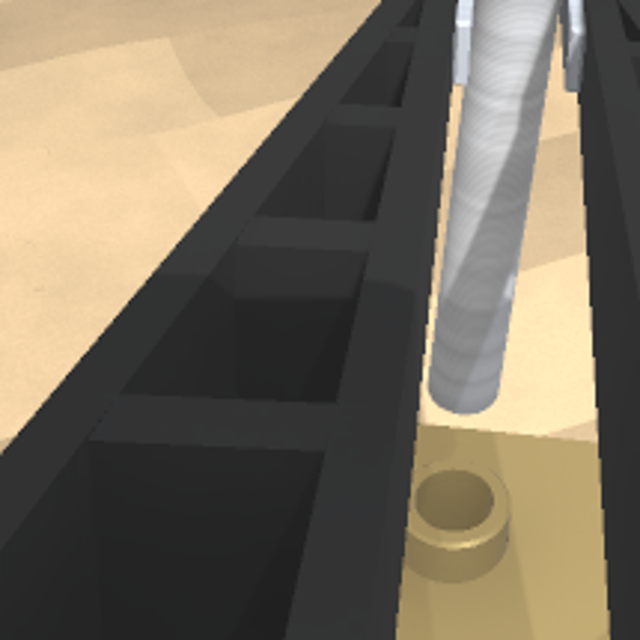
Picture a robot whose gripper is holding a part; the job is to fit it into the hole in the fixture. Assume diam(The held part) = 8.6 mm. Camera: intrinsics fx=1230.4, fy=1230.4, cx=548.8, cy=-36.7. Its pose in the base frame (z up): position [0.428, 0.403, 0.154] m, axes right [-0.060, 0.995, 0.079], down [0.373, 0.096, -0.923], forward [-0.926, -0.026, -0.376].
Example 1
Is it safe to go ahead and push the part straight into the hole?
Not yet. Swing the part's top 3° to the left and 5° away from the viewer, pivoting on its bottom. Shift the part 0.009 m toward the viewer. Then guide it straight in.

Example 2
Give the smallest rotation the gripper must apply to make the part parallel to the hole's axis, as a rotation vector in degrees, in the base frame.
[3, -5, 0]

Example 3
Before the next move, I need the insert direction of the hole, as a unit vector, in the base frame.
[0.00, 0.00, -1.00]

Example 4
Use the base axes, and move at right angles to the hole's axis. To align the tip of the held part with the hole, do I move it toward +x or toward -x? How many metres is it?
+x, 0.009 m

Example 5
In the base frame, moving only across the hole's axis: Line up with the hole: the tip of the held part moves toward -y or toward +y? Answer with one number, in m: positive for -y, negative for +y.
-0.001
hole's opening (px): (454, 499)
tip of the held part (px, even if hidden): (462, 389)
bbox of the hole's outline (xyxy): [414, 469, 494, 531]
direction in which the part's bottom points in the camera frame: [-0.13, 0.88, 0.45]
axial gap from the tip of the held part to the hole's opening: 0.008 m
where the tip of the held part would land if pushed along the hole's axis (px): (459, 441)
